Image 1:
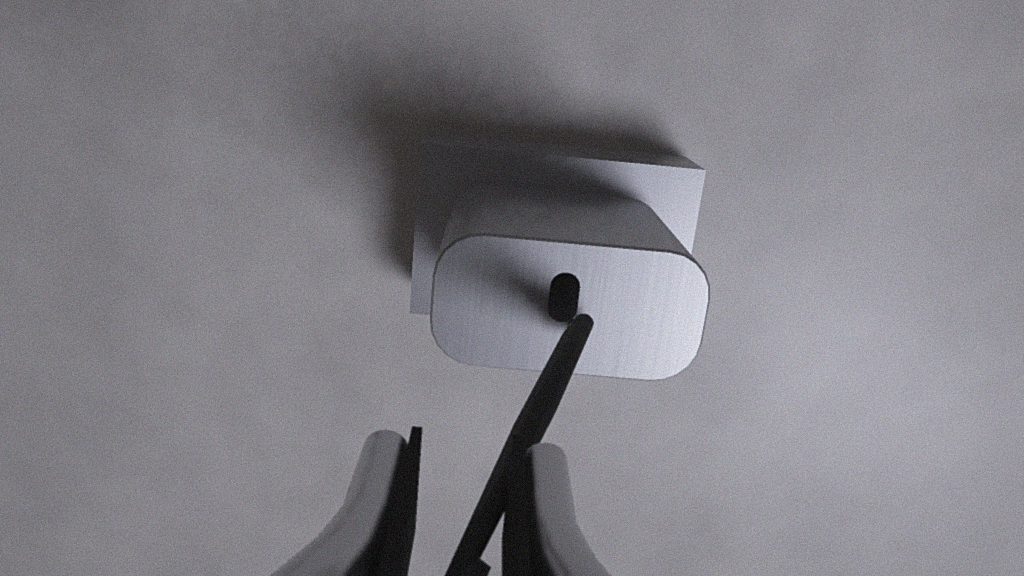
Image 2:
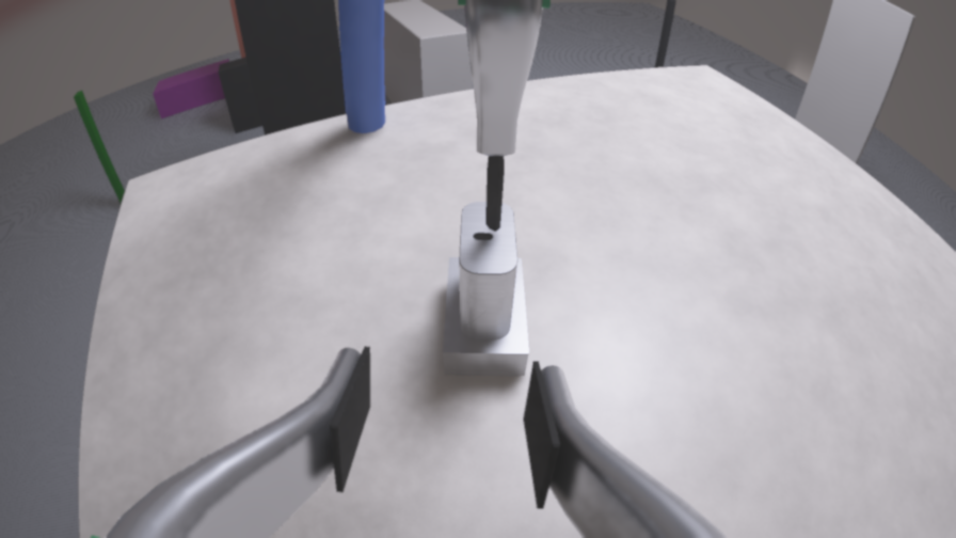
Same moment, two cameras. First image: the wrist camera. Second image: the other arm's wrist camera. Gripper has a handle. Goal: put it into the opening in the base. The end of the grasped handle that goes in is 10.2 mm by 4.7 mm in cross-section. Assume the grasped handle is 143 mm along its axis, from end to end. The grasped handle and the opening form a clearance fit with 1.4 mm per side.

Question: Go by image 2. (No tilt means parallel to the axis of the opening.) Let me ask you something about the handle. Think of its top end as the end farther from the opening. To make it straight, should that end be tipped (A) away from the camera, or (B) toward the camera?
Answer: A
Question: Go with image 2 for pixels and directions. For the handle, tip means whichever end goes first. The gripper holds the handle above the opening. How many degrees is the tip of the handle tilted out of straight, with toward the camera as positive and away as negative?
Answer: -14°
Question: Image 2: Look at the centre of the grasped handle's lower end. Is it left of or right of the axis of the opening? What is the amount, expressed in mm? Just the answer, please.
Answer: right, 5.9 mm
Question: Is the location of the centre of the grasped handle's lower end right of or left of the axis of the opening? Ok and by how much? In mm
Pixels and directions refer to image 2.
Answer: right, 5.9 mm
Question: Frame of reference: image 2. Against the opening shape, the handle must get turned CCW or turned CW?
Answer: CCW
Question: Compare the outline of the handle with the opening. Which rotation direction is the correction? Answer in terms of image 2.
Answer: Counterclockwise
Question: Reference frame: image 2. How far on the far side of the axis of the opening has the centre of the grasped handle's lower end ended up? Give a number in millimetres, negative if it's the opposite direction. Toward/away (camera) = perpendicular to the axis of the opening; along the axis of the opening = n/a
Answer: +4.6
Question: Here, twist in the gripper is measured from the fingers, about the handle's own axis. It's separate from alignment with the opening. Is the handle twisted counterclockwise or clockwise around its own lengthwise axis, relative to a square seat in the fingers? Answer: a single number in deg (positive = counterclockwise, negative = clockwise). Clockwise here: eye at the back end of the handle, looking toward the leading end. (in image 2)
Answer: -30
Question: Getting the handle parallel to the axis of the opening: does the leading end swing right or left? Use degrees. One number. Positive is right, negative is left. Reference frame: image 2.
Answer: 0
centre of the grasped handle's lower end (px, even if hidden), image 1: (579, 325)
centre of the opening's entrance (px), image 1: (563, 297)
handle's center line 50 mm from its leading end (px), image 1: (537, 411)
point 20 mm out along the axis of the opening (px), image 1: (570, 326)
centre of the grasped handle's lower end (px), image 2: (492, 228)
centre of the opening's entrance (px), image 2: (483, 236)
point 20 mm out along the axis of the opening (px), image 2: (483, 210)
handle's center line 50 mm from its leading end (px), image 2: (495, 175)
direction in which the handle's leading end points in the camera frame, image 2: [0.00, 0.50, 0.86]
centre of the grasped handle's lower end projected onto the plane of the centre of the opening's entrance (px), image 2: (492, 231)
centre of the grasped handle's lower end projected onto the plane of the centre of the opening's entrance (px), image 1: (578, 322)
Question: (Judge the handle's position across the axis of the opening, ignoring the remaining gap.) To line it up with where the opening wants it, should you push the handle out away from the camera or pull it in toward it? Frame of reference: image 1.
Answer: Pull in
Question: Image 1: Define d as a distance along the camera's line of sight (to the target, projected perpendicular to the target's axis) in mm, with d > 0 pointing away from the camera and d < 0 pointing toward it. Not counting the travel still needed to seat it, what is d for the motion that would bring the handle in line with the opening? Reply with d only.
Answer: -7.2
